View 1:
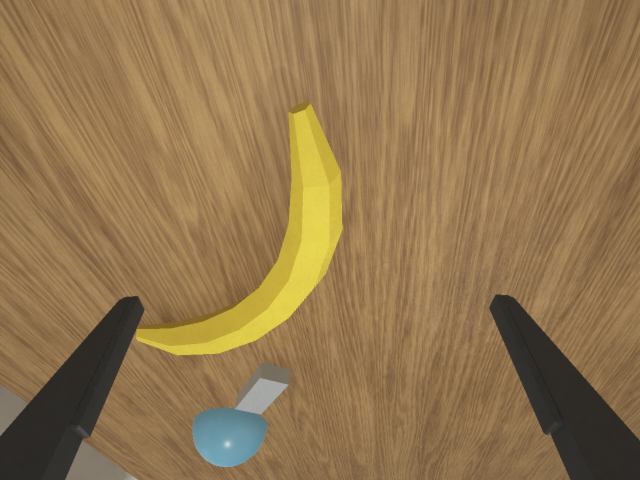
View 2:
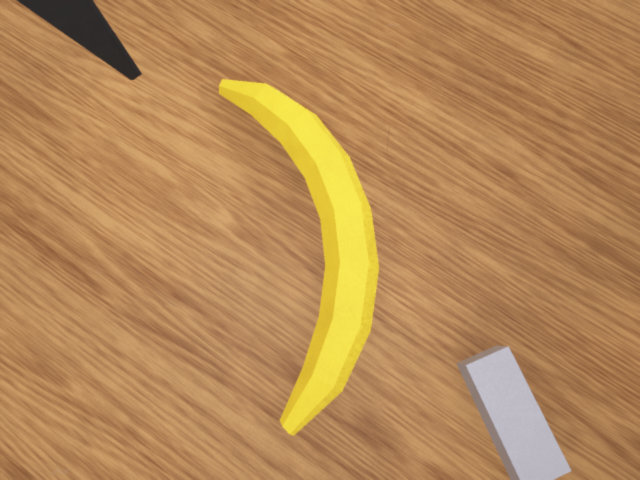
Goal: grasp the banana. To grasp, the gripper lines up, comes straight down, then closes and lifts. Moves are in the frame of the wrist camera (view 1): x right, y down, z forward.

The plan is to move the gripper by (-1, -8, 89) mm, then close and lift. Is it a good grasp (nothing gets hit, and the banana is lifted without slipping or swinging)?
Yes
